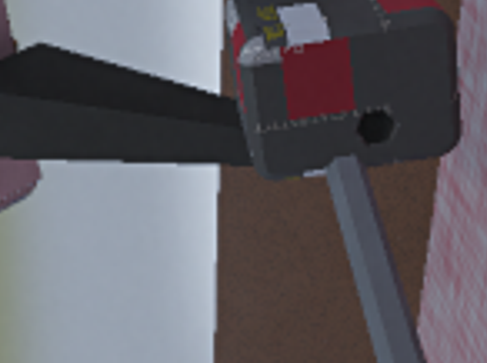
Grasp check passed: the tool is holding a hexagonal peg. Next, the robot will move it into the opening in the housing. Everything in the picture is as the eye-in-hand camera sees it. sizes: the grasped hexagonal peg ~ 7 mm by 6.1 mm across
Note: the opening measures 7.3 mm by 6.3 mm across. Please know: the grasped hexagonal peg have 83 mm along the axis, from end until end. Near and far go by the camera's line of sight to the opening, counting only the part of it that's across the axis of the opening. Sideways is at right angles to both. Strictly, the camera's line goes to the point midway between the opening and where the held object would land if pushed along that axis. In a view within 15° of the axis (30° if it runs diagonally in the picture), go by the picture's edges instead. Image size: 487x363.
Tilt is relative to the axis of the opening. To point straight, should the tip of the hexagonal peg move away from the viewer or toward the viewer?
away
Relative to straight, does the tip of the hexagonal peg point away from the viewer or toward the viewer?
toward
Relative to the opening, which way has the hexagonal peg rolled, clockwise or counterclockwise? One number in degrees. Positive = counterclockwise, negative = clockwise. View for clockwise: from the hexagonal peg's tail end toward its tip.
-1
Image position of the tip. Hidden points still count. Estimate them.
[345, 168]
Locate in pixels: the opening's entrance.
[376, 128]
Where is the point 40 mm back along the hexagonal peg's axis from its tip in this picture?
[400, 355]
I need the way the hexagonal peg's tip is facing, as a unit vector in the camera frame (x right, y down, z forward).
[-0.05, -0.66, 0.75]
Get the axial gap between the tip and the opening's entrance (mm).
12 mm
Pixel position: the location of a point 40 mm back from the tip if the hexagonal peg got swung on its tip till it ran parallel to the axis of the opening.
[396, 284]
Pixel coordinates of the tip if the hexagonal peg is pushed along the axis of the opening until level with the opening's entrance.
[333, 141]
